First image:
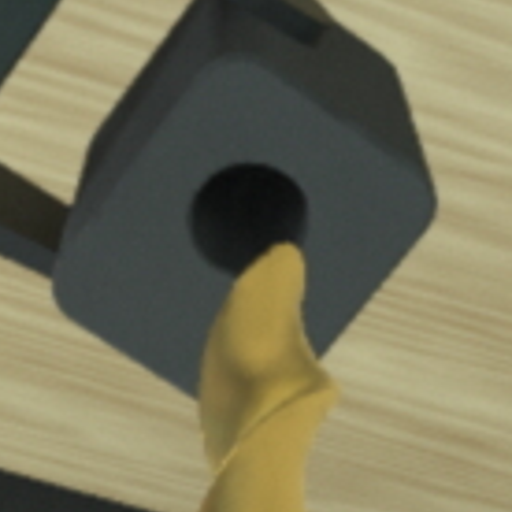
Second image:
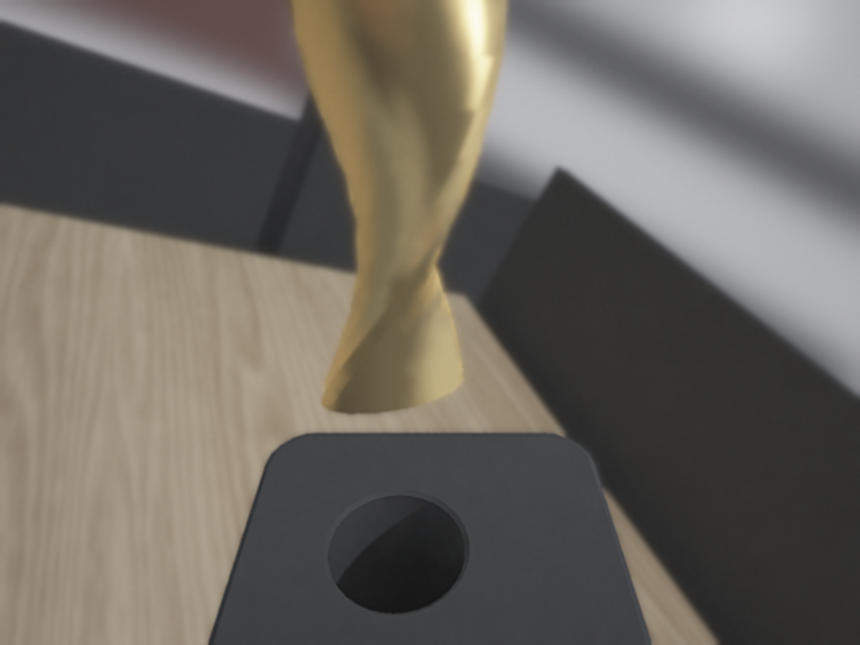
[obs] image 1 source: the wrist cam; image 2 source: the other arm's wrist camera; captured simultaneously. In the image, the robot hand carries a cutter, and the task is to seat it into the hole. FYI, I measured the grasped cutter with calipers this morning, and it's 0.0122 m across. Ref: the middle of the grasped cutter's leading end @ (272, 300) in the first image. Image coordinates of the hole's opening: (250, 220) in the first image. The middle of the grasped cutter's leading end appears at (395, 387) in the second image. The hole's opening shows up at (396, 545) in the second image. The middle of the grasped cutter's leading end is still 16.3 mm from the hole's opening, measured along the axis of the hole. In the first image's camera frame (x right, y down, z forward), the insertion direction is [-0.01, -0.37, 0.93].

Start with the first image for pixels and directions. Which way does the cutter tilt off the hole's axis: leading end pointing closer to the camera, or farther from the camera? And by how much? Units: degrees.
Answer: 1 degree closer
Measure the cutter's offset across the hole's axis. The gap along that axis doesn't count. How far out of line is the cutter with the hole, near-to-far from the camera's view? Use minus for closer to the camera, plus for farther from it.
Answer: +2 mm
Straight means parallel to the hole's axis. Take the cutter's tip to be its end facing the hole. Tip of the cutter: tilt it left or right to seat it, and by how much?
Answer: Left by 2°
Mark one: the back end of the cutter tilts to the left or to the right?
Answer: left
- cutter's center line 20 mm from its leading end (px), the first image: (270, 404)
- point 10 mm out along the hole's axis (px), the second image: (393, 468)
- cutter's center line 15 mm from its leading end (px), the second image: (396, 212)
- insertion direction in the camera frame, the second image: [0.00, 0.84, 0.54]
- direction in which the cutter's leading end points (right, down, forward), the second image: [-0.04, 0.84, 0.54]
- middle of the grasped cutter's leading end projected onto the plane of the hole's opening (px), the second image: (400, 522)
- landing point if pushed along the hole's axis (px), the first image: (269, 236)
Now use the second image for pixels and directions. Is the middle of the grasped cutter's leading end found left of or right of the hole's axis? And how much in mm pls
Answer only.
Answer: 0 mm
